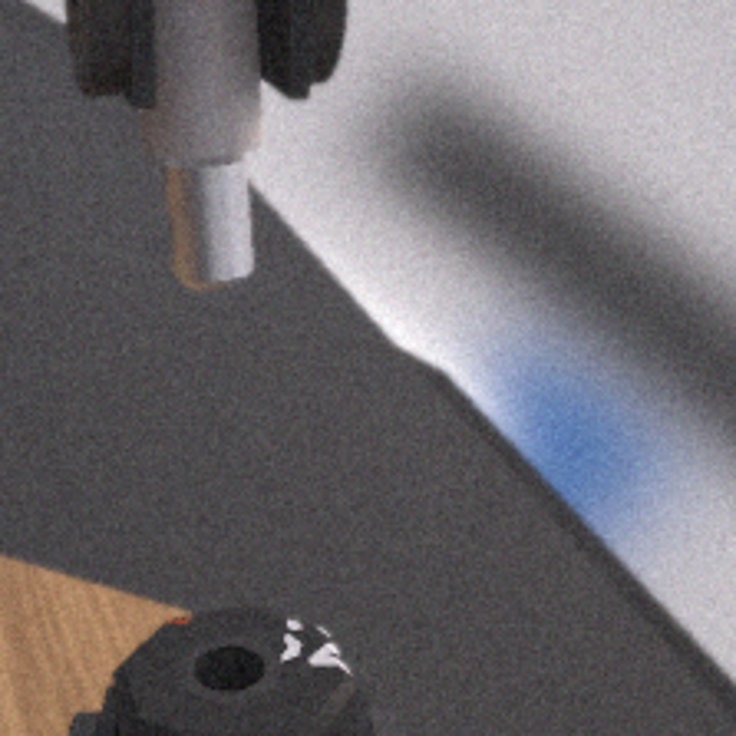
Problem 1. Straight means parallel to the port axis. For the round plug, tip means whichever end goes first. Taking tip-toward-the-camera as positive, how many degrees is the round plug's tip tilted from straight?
4.1 degrees

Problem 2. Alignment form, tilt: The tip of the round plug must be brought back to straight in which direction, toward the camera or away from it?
The tip must be brought back 4.1° away from the camera.

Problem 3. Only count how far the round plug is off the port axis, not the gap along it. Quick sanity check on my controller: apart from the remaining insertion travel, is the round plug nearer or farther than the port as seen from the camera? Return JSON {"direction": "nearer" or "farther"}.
{"direction": "farther"}

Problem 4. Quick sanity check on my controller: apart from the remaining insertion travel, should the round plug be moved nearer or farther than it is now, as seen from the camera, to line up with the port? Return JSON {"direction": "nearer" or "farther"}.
{"direction": "nearer"}

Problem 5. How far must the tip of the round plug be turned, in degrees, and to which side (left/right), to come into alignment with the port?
2.4 degrees, left
